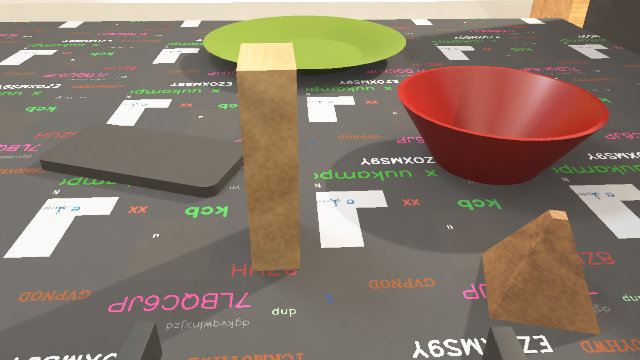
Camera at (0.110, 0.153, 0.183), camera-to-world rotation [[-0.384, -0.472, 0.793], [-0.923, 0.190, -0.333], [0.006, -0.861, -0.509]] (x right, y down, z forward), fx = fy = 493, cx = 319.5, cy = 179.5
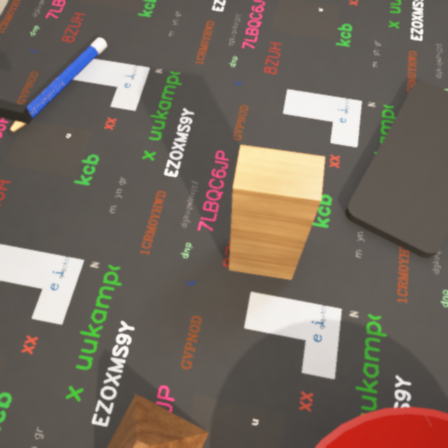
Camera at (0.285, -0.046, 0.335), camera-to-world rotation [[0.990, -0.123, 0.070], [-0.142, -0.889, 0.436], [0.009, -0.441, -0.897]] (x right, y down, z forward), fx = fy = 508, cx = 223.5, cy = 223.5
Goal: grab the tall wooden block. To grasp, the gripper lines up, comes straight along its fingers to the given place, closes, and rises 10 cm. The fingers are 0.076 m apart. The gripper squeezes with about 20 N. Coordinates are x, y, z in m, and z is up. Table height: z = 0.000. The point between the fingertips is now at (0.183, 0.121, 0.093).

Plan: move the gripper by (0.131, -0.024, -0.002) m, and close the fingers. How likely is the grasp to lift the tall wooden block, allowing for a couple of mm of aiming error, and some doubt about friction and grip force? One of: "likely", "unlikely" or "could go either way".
unlikely

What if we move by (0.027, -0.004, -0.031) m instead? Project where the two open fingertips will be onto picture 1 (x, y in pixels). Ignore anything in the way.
(178, 341) and (422, 345)
